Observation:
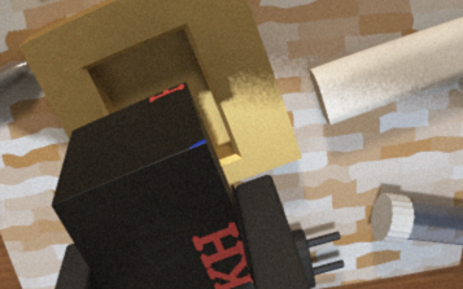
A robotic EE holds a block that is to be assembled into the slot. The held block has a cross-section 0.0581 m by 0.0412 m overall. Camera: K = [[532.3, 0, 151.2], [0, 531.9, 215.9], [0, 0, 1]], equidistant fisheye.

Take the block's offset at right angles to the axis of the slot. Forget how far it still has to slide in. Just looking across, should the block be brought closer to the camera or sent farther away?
closer
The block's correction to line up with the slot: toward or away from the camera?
Toward
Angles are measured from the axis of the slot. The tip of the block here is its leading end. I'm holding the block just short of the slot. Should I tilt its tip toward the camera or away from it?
Toward the camera.
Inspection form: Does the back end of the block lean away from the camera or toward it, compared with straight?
The back end leans 2° toward the camera.
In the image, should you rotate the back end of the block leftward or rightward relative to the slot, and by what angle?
Leftward, 3°
